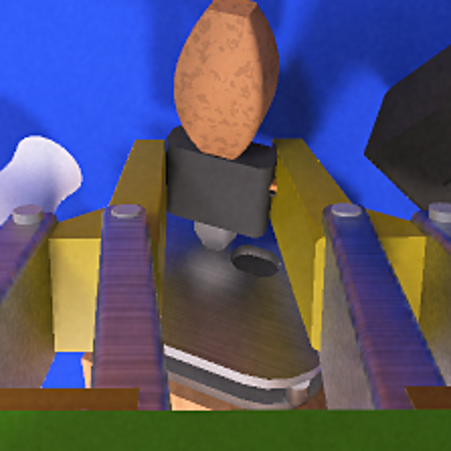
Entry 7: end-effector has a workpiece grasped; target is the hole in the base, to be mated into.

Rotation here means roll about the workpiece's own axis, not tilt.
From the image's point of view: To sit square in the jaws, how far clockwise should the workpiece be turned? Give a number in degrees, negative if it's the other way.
-21.2
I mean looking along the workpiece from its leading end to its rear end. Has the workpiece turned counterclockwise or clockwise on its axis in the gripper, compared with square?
counterclockwise
